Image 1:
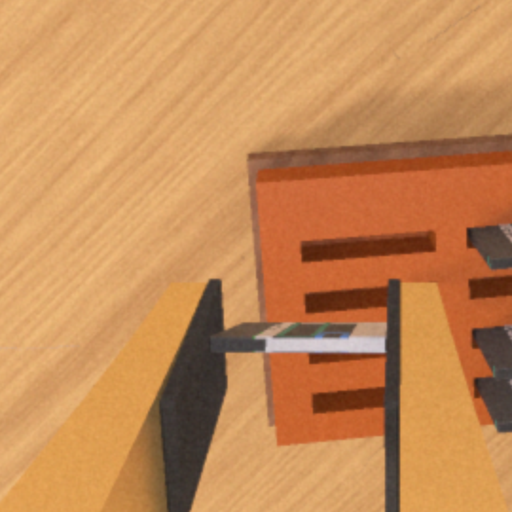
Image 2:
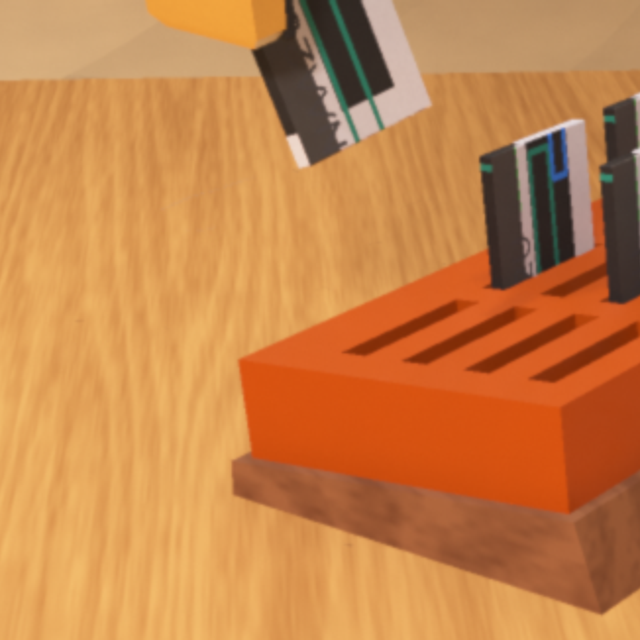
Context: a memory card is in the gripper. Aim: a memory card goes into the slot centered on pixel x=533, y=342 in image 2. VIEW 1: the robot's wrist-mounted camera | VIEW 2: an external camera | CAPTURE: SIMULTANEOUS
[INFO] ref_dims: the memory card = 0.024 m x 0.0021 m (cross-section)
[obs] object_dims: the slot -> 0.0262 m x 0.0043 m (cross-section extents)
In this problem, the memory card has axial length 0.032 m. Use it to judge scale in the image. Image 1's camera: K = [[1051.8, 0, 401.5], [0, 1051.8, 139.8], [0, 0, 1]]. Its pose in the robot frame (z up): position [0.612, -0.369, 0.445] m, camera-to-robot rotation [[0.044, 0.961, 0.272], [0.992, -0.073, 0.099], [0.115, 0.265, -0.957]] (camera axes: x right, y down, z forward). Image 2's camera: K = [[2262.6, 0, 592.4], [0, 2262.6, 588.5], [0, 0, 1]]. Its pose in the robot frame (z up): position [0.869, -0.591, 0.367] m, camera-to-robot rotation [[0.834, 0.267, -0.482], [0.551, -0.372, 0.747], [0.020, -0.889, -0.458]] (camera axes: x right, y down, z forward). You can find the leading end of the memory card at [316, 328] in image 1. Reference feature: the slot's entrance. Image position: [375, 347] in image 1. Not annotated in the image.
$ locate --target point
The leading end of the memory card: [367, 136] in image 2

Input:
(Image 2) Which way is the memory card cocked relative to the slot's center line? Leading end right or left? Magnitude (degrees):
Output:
right, 15 degrees
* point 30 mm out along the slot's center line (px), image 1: [390, 410]
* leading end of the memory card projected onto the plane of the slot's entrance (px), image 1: [312, 277]
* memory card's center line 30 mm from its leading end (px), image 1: [299, 343]
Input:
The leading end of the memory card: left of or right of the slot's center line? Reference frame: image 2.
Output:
left
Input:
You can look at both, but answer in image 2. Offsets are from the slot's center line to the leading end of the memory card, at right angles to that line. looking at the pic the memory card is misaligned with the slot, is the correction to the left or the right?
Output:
to the right
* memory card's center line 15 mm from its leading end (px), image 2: [323, 24]
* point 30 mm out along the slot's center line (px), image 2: [513, 119]
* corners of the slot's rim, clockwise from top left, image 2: [462, 370], [574, 313], [600, 316], [489, 373]
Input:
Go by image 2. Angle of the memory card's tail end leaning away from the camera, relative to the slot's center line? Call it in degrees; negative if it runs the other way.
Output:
+6
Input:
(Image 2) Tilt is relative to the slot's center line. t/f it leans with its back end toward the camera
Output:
false
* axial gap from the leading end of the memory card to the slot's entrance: 29.3 mm
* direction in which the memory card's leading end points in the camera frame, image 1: [0.00, 0.11, 0.99]
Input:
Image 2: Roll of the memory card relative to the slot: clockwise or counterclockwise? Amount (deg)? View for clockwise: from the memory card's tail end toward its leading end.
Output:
clockwise, 4 degrees
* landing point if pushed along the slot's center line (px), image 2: [392, 354]
